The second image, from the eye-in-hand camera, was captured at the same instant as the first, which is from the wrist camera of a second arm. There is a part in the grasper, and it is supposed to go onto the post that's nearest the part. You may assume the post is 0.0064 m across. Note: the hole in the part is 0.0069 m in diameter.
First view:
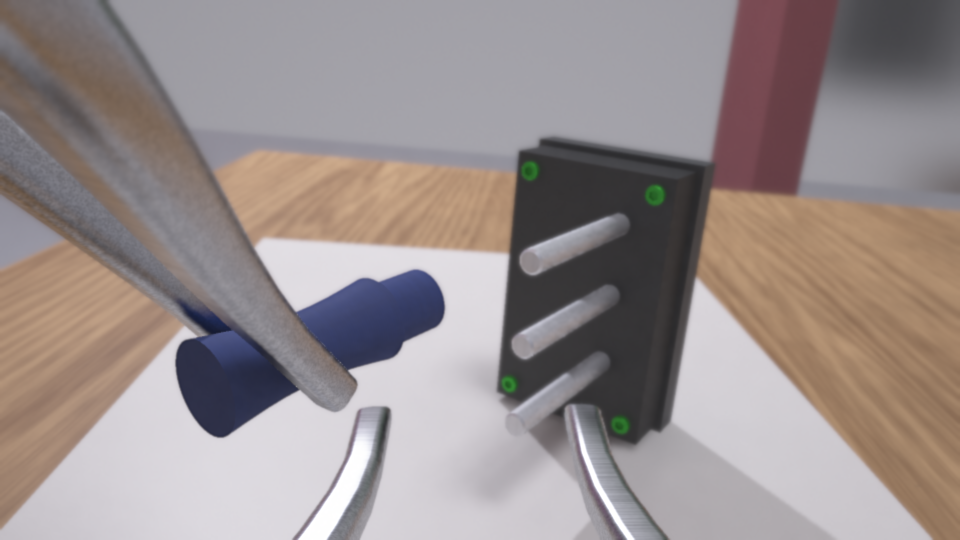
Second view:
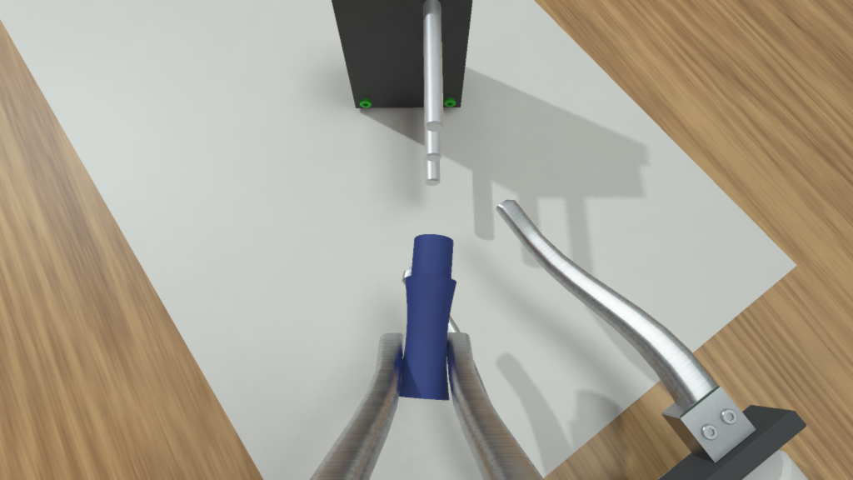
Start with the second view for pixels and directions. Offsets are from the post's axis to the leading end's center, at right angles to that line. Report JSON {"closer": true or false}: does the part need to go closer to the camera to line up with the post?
{"closer": false}
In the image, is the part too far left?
Yes
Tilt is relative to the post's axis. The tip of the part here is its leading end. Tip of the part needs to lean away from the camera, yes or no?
Yes
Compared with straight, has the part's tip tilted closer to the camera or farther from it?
Closer to the camera.
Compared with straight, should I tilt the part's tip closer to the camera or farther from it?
Farther from the camera.
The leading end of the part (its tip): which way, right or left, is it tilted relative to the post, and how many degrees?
Right, 5.0°
